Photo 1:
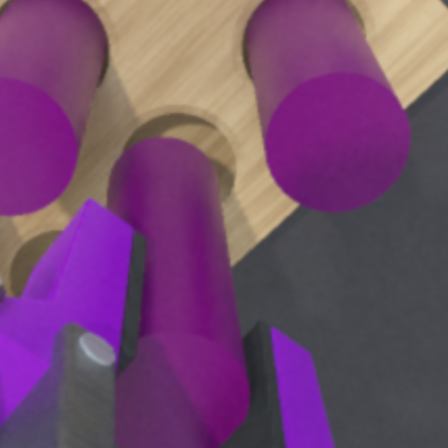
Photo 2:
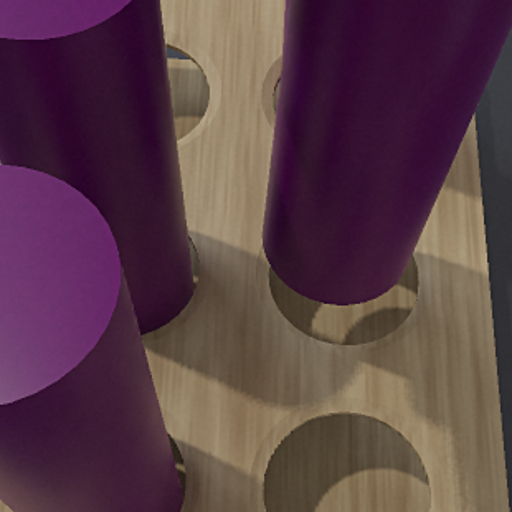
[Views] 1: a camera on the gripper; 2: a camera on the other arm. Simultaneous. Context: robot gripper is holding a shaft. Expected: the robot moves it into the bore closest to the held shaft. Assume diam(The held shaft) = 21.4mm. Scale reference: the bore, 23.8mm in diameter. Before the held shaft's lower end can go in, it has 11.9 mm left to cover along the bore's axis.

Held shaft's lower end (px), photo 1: (163, 189)
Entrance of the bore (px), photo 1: (177, 172)
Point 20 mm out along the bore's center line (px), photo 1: (176, 209)
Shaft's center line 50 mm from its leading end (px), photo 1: (168, 316)
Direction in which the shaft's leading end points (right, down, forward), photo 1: [-0.02, -0.52, 0.86]
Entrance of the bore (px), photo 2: (344, 273)
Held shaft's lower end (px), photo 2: (337, 238)
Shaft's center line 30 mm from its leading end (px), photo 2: (377, 87)
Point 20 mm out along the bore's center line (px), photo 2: (361, 197)
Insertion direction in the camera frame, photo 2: [-0.04, 0.37, 0.93]
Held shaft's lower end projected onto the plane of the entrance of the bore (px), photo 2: (329, 280)
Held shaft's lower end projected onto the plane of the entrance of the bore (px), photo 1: (164, 168)

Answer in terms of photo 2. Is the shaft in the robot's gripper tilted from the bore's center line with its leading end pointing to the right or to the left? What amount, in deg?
Left, 2.7°

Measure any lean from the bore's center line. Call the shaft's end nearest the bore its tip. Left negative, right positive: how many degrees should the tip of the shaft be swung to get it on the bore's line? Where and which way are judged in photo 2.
2.7°

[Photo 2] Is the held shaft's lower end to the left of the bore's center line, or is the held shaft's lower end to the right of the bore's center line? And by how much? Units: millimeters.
Left, 2.2 mm

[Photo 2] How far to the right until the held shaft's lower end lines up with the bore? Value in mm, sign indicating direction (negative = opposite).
2.2

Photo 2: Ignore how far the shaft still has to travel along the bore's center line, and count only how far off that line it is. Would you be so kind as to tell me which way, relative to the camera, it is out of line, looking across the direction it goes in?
Toward the camera

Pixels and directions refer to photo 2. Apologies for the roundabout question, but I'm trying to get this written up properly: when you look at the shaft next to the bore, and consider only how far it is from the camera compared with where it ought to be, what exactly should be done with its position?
Move it farther from the camera

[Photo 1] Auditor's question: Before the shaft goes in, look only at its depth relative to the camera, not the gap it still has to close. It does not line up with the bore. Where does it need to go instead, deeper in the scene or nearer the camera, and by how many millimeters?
Deeper in the scene, 0.6 mm

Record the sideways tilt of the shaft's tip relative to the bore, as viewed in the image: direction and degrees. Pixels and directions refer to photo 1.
Left, 2.2°
